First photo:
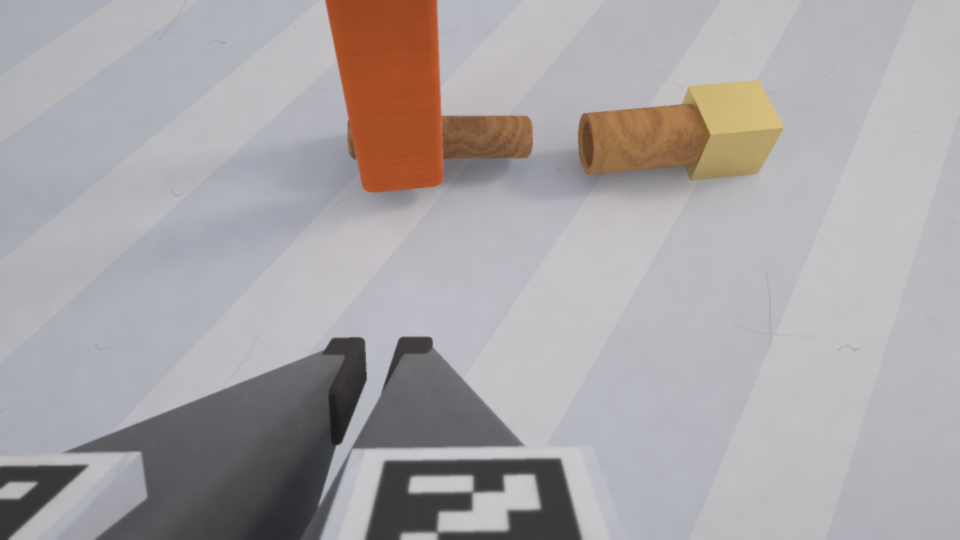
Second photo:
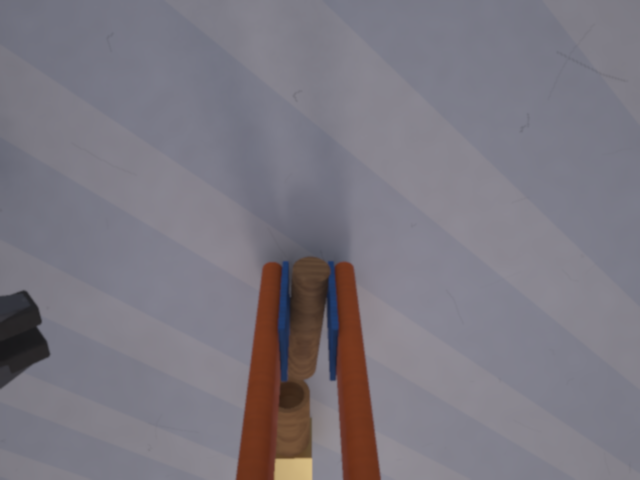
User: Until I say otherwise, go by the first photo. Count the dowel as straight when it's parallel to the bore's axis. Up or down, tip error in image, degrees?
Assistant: Down 5°

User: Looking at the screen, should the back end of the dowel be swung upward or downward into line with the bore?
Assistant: downward

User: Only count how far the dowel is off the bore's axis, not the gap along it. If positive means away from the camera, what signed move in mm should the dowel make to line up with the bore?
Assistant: -3 mm

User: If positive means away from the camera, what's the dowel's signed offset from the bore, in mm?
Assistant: +3 mm

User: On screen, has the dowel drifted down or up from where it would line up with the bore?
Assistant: Up

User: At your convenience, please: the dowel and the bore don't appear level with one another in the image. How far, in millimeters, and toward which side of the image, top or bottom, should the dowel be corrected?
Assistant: Toward the bottom, 3 mm
